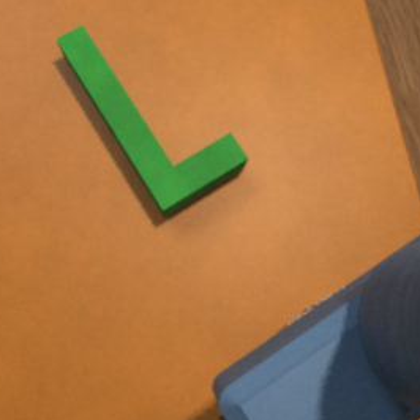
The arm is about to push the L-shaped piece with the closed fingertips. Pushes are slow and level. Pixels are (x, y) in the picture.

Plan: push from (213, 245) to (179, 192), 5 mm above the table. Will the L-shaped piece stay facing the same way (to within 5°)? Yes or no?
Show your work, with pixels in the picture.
In the picture, it goes mostly up.
The center of mass is at (143, 131).
The push's line passes through the center of mass.
Pushing up, through the center of mass, slides it with almost no turn.
Answer: Yes
